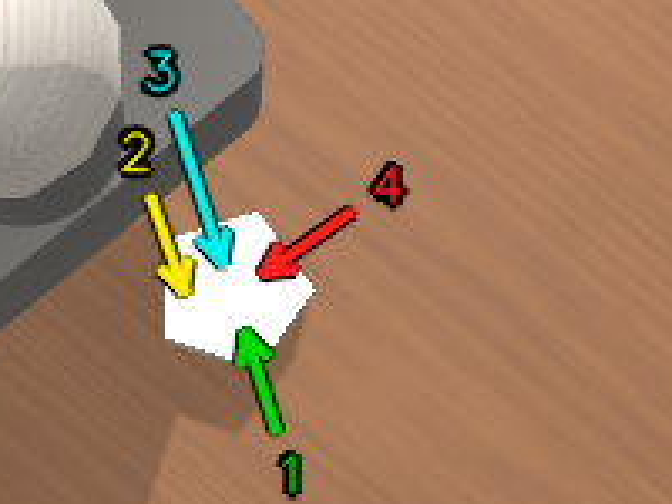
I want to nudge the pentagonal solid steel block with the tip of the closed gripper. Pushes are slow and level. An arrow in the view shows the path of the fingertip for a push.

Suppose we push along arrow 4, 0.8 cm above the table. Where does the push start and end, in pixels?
From (349, 212) to (263, 273)

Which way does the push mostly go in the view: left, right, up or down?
left

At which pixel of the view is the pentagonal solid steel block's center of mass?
(232, 293)

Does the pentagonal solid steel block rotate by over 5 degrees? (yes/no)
no
